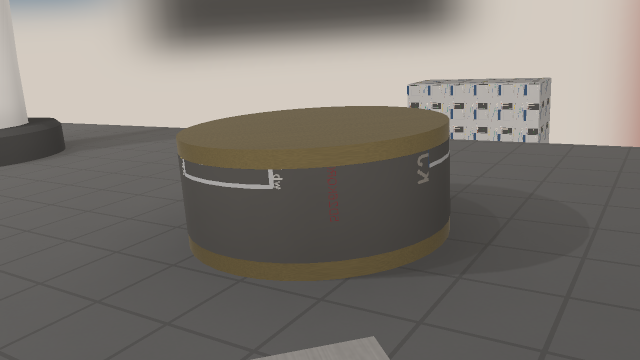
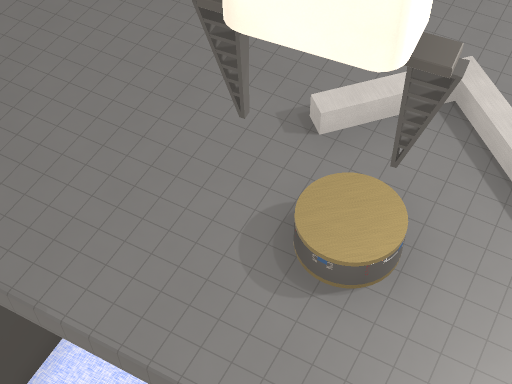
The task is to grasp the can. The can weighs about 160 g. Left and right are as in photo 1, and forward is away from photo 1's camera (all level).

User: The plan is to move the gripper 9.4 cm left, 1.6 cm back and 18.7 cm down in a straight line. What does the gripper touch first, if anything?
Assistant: The can
